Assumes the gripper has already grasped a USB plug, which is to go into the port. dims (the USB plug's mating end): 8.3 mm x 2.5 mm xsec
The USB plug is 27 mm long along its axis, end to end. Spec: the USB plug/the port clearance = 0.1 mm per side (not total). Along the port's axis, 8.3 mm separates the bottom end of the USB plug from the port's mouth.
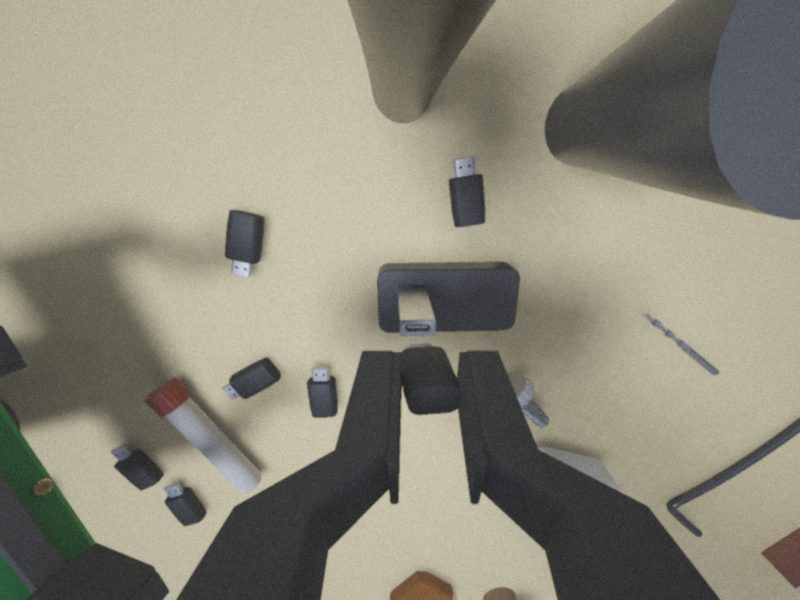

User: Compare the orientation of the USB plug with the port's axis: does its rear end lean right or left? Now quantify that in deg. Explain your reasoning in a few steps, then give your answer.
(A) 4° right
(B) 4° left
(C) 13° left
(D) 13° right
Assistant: Tip at x=418, y=347
20 mm back along its center line: x=429, y=384
If it were straight, that would be at x=424, y=384
The difference has a component of 5.2 px right
At about 3.93 px/mm, that's 5.2 / 3.93 = 1.3 mm
Its rear end leans asin(1.3 / 20) = 4° that way, so its tip points left
Answer: A

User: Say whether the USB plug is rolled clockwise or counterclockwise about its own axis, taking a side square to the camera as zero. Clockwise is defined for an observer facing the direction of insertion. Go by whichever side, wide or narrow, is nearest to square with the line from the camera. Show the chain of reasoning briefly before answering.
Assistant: Across its tip, its midline runs from x=405, y=347 to x=431, y=346
Square to the camera, that would run from x=406, y=350 to x=431, y=343
So it's rolled about 15° clockwise
Answer: clockwise

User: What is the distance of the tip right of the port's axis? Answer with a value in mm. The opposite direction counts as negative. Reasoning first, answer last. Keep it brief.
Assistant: Tip at x=418, y=347, port at x=417, y=327
Gap along the axis ≈ 8.3 mm
Pushed straight in, it lands at x=417, y=334
Its miss has a component of 1.8 px left
Scale that way ≈ 3.03 px/mm
Offset = 1.8 / 3.03 = 0.6 mm
Answer: -0.6

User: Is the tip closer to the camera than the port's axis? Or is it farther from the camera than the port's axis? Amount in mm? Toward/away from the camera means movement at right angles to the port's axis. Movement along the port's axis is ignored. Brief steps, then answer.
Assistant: Tip at x=418, y=347, port at x=417, y=327
Gap along the axis ≈ 8.3 mm
Pushed straight in, it lands at x=417, y=334
Its miss has a component of 6.9 px farther from the camera
Scale that way ≈ 2.74 px/mm
Offset = 6.9 / 2.74 = 2.5 mm
Answer: 2.5 mm farther

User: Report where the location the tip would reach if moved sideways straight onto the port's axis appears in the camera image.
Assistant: x=419, y=339

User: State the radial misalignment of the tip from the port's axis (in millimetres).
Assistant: 2.6
